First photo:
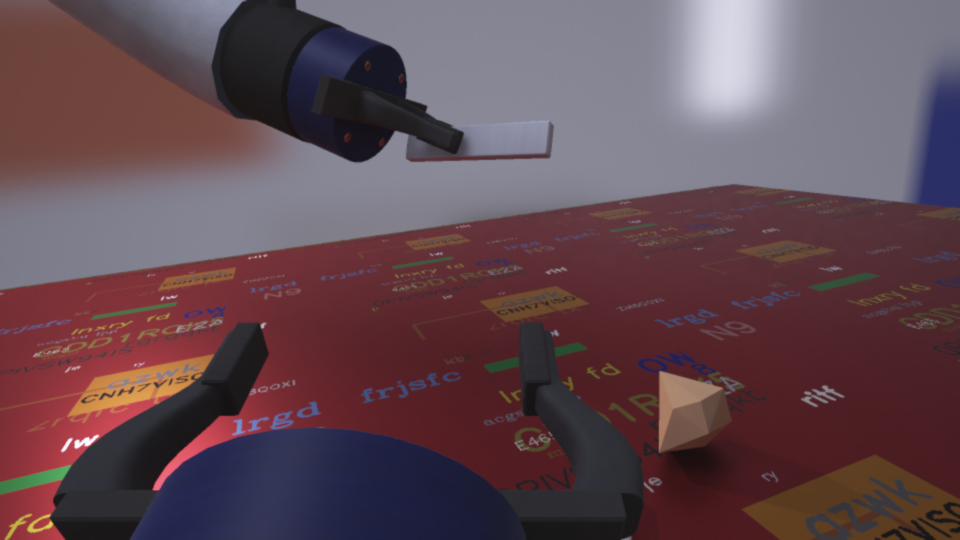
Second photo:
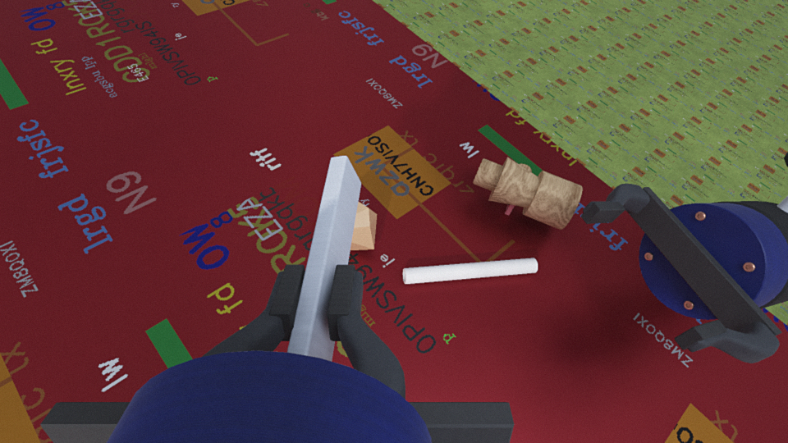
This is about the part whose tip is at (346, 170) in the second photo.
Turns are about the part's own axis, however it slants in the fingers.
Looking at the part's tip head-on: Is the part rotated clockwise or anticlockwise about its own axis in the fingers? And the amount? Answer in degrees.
clockwise, 16°
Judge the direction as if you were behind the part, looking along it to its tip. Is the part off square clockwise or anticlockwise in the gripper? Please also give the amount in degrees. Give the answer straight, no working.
anticlockwise, 16°
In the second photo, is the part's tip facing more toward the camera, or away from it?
away
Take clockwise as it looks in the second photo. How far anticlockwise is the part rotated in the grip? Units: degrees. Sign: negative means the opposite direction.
16
